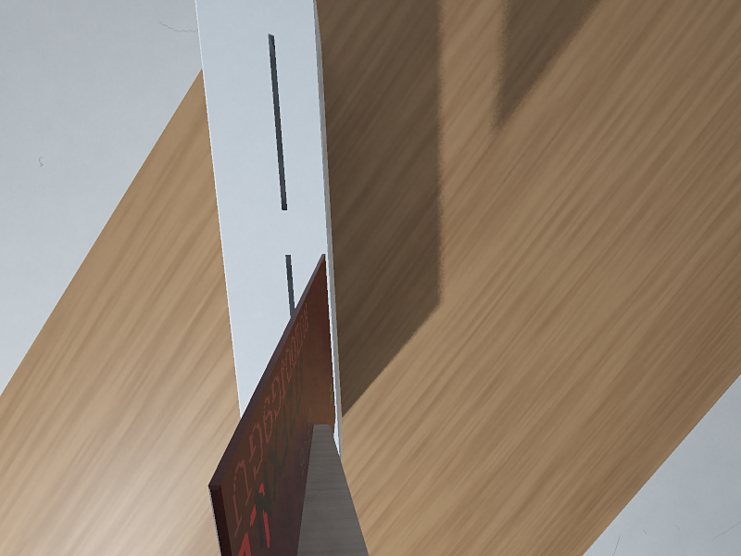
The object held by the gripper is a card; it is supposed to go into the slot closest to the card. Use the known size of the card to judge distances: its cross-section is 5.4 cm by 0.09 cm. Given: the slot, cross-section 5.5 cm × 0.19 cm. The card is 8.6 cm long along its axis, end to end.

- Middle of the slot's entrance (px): (293, 329)
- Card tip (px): (329, 339)
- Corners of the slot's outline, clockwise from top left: (285, 256), (290, 256), (301, 398), (296, 398)
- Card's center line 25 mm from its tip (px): (321, 381)
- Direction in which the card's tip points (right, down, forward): [-0.03, -0.25, 0.97]
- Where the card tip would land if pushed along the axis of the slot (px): (331, 319)
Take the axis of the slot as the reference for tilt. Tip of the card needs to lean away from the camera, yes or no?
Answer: Yes
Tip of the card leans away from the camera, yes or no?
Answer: No
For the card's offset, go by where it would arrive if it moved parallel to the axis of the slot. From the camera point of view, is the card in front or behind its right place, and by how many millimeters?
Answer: In front, 7 mm
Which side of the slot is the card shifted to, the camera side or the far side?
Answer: The camera side, 7 mm.
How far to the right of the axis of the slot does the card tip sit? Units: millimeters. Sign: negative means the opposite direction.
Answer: 12
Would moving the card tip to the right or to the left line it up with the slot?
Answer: Left
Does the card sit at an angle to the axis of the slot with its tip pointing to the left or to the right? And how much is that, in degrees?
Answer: 2° right
